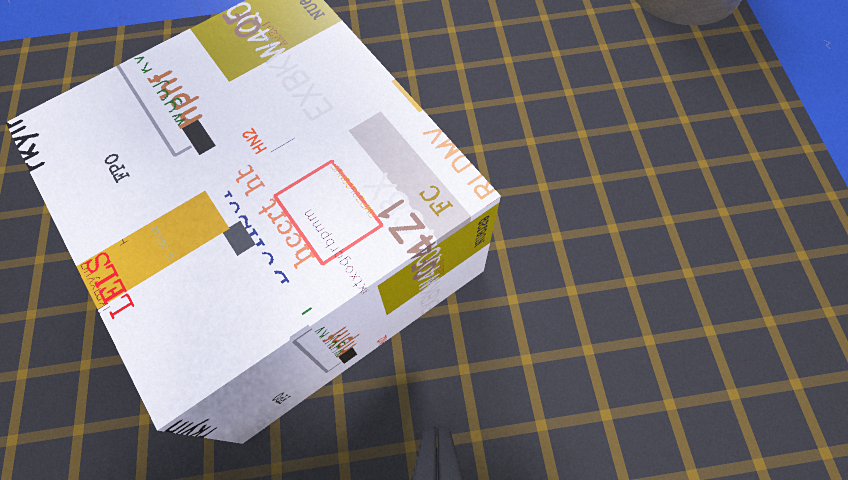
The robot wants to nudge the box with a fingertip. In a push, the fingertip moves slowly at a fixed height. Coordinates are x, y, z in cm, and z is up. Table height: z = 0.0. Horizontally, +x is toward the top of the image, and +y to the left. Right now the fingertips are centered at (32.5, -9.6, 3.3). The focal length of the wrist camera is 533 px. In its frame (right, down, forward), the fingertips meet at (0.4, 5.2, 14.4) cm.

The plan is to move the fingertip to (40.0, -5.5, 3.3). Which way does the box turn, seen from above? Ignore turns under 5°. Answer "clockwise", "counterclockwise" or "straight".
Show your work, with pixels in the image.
The push goes from (436, 432) to (310, 192).
In the image, it goes mostly up.
The center of mass is at (271, 205). Projected to the push's height, it's at (267, 199).
The push's line passes right of the center of mass.
Pushing up, right of the center of mass, turns it counterclockwise.
Answer: counterclockwise

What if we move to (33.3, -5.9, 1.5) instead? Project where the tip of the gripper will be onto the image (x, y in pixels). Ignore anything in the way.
(316, 411)

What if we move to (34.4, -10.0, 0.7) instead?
(450, 377)

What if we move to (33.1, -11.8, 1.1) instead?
(506, 418)
